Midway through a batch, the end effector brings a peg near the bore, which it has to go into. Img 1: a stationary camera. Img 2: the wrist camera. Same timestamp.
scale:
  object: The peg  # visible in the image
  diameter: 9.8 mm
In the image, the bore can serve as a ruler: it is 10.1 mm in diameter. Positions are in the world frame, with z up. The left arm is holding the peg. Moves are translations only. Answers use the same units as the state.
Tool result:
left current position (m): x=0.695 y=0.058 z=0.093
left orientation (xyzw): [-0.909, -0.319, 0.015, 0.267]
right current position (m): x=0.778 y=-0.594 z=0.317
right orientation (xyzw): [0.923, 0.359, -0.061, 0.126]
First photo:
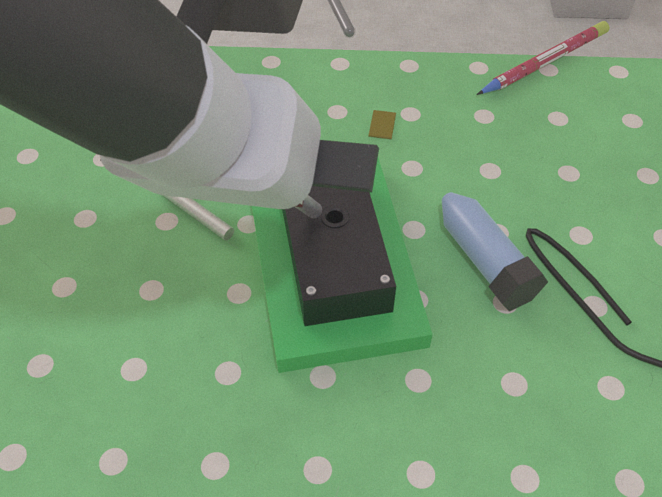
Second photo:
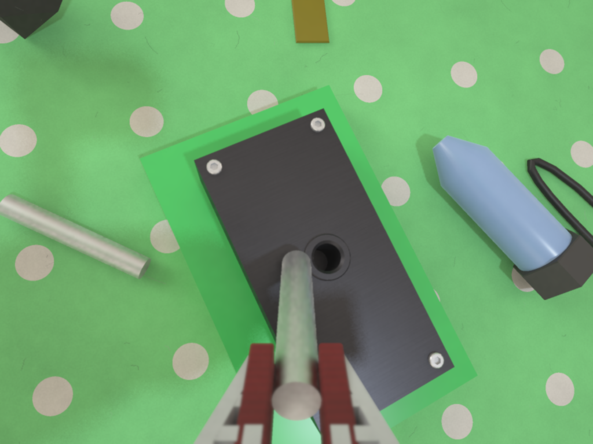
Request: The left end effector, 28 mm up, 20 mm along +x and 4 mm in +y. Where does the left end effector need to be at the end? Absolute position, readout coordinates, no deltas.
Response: x=0.715 y=0.062 z=0.121

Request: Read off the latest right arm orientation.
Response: [0.923, 0.359, -0.061, 0.126]

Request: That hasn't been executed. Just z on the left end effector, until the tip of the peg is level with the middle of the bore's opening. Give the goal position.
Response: x=0.695 y=0.058 z=0.089
